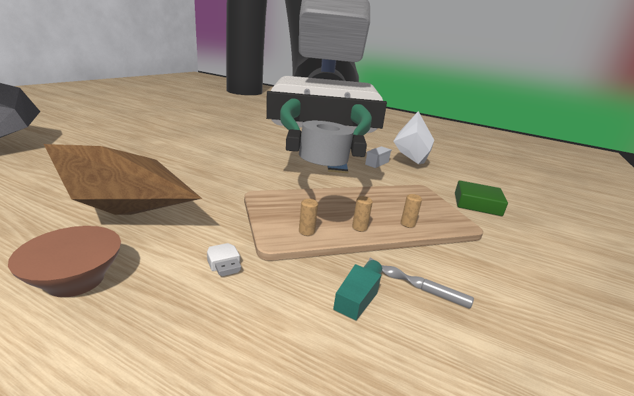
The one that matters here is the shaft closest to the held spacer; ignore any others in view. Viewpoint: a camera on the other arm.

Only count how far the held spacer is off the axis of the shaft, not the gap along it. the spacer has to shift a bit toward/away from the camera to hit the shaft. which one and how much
away, 9.2 mm
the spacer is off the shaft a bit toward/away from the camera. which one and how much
toward, 9.2 mm
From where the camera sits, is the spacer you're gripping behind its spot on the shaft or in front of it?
In front
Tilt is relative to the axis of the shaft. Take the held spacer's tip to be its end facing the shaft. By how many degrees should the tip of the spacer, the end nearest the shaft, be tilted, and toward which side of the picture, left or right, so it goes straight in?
2° to the right
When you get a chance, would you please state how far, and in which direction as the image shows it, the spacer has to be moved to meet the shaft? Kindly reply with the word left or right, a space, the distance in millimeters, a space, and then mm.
left 6.0 mm
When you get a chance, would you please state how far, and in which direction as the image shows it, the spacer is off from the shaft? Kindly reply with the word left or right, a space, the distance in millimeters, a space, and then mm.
right 6.0 mm
